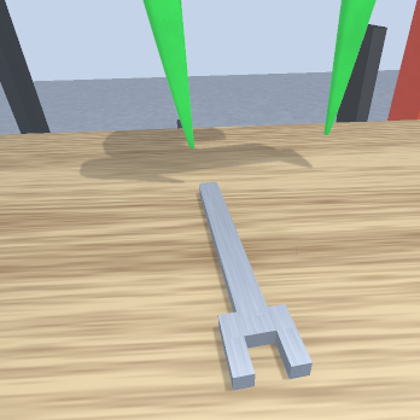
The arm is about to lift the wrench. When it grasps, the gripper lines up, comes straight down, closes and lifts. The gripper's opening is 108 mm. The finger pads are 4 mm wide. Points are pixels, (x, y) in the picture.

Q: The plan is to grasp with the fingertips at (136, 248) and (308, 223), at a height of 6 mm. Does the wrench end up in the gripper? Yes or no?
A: Yes
